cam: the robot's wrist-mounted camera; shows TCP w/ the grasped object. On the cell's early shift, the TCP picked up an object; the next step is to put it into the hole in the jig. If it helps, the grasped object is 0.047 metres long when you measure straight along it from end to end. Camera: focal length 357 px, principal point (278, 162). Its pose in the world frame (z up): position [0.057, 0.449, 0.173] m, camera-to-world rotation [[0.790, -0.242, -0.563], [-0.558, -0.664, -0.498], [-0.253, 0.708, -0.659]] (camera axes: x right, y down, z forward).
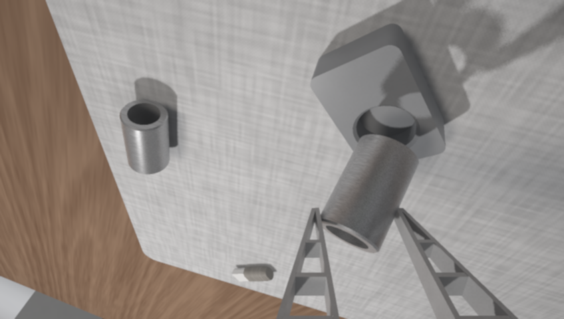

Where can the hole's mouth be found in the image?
(385, 131)

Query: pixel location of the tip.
(387, 152)

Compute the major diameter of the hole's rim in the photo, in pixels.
61

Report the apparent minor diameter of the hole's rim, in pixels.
44

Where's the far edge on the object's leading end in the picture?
(389, 166)

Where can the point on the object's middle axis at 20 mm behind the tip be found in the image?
(371, 187)

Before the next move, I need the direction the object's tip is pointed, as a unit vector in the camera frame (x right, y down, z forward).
[0.48, -0.83, 0.28]

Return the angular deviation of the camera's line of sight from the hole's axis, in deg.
40

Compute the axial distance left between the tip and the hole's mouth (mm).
18.4

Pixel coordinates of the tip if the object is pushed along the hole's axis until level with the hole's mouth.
(389, 128)

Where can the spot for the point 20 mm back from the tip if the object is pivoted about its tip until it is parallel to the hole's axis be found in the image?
(385, 182)

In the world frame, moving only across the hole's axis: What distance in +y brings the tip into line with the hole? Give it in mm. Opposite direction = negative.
-0.9

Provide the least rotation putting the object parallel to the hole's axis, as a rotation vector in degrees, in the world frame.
[-8, 25, 0]

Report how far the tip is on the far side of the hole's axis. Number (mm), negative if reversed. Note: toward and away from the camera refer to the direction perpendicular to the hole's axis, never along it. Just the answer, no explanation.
-2.0

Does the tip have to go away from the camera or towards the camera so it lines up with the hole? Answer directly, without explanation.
away

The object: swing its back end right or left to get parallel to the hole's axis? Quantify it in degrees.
19 degrees right

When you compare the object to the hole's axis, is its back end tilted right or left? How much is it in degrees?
19 degrees left

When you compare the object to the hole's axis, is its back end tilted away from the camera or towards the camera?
away

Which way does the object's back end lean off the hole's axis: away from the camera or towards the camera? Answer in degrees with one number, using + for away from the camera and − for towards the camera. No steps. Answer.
19
